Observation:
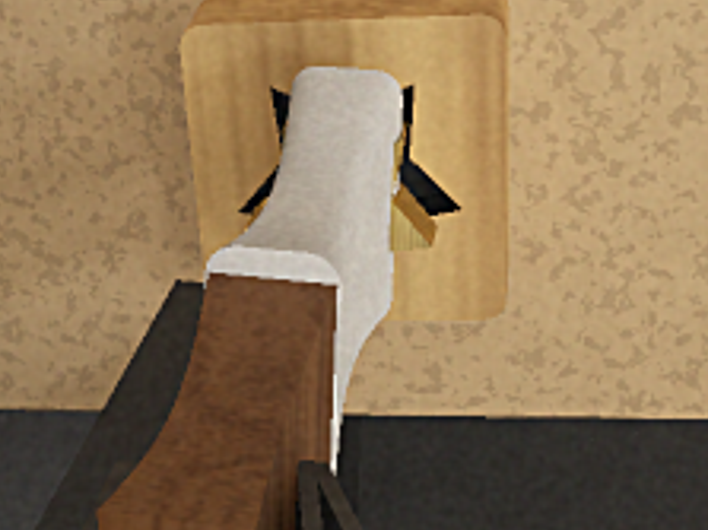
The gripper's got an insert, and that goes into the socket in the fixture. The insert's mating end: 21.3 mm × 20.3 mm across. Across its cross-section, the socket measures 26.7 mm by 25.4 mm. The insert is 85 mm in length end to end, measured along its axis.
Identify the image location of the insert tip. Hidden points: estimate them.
(351, 175)
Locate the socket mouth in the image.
(347, 177)
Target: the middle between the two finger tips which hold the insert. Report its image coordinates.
(221, 495)
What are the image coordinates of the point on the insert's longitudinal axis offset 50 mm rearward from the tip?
(267, 408)
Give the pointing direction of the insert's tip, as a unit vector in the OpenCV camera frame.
[0.23, -0.54, 0.81]
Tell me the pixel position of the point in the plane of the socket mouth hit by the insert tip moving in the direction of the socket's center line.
(352, 171)
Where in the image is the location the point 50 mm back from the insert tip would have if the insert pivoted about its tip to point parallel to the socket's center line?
(292, 401)
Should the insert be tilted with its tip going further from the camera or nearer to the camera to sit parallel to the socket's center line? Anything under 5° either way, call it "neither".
neither
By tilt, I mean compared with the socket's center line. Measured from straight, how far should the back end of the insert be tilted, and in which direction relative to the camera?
1.7°, toward the camera
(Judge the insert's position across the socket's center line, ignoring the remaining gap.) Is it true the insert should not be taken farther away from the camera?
No
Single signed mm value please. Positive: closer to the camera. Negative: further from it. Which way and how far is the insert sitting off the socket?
0.9
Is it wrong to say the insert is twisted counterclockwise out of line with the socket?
Yes
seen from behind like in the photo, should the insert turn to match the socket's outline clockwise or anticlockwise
anticlockwise
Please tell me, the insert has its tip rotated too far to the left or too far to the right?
Too far to the right.
